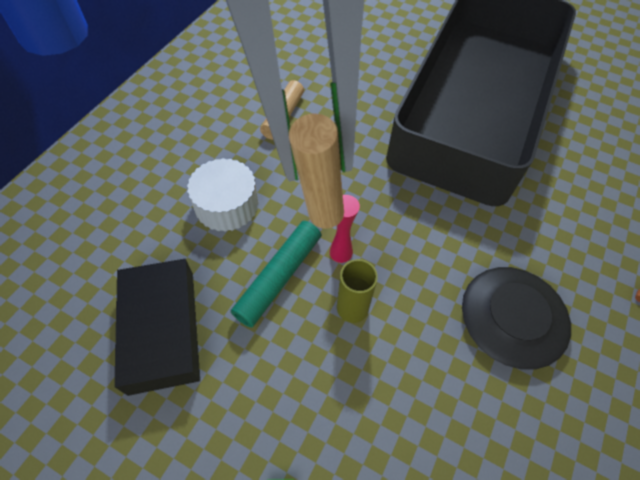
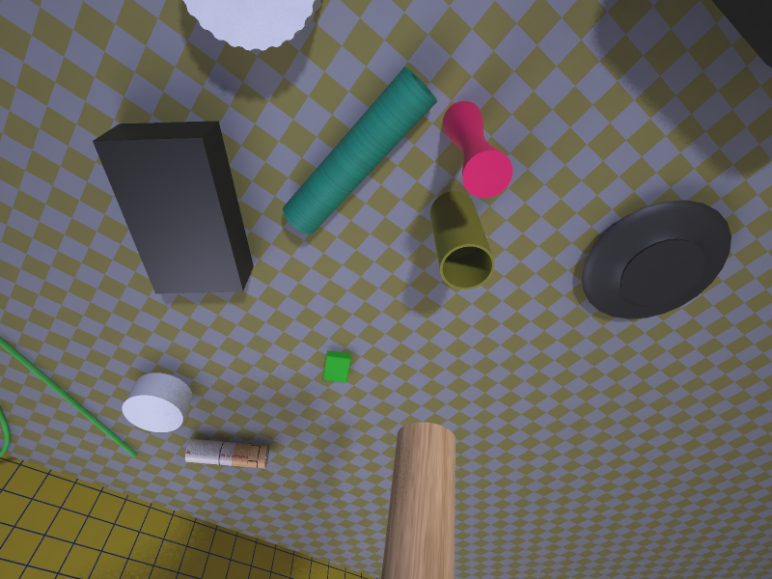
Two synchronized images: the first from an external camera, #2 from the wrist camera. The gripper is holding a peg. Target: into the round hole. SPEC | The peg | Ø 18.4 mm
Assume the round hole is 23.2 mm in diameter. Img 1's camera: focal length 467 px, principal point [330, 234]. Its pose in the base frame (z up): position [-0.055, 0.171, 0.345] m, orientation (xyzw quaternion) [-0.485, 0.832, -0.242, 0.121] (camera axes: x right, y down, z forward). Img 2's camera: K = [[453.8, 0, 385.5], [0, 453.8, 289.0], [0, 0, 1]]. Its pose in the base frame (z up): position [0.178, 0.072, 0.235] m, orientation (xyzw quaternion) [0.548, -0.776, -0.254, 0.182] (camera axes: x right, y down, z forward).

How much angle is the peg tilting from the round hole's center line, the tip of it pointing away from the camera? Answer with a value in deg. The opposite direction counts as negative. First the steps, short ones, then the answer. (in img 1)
Tip at [326, 212]
50 mm back along its center line: [317, 158]
If it were straight, that would be at [329, 145]
The difference has a component of 13.5 px toward the camera
At about 1.84 px/mm, that's 13.5 / 1.84 = 7.3 mm
Its rear end leans asin(7.3 / 50) = 8° that way, so its tip points away from the camera
Answer: 8

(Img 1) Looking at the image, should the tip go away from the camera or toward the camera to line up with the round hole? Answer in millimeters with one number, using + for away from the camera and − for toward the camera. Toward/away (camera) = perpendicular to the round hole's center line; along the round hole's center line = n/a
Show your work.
Img 1: tip at [326, 212], round hole at [358, 275]
Img 2: tip at [426, 437], round hole at [467, 267]
Let g be the gap along the axis, d the offset away from img 1's camera, and s the offset to the right in img 1
s ≈ -23.5 mm
In img 1 it looks 28.4 mm out along the axis: 0.45 g + 0.89 d + 0.07 s = 28.4
In img 2 it looks 48.6 mm out along the axis: 0.57 g - 0.66 d + 0.48 s = 48.6
Solving: g = 90.9 mm, d = -12.2 mm
Answer: 12.2

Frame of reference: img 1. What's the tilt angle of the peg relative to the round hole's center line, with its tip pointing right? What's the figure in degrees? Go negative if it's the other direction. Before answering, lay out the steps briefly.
Tip at [326, 212]
50 mm back along its center line: [317, 158]
If it were straight, that would be at [329, 145]
The difference has a component of 10.0 px left
At about 2.4 px/mm, that's 10.0 / 2.4 = 4.2 mm
Its rear end leans asin(4.2 / 50) = 5° that way, so its tip points right
Answer: 5

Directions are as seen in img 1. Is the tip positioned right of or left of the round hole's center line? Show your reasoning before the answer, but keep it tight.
Tip at [326, 212], round hole at [358, 275]
Gap along the axis ≈ 90.3 mm
Pushed straight in, it lands at [322, 287]
Its miss has a component of 34.5 px left
Scale that way ≈ 1.47 px/mm
Offset = 34.5 / 1.47 = 23.5 mm
Answer: left

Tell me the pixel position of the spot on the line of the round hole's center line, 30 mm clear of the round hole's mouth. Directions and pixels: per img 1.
[363, 254]

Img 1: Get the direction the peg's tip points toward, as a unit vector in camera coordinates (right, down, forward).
[0.07, 0.40, 0.91]

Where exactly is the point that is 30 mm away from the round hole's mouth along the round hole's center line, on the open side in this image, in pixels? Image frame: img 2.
[477, 307]

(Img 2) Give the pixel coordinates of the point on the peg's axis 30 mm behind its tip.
[419, 540]

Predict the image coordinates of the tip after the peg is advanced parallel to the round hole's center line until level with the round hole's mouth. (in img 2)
[411, 275]

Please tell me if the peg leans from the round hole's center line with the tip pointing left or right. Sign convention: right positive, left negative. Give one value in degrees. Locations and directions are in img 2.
8

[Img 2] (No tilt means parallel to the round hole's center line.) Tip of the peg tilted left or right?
Right
